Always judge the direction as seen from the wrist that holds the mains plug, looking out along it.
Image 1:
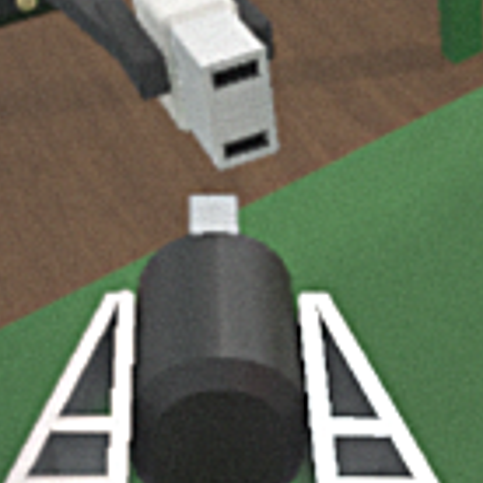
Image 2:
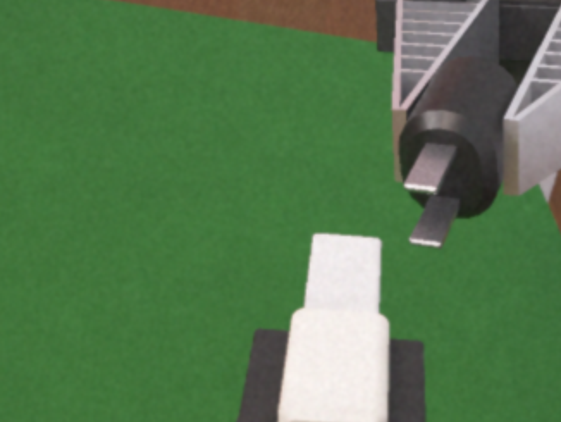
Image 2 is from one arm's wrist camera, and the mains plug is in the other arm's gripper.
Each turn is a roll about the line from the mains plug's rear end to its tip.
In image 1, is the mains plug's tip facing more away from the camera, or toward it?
Away

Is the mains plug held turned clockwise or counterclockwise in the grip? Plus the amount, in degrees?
0°
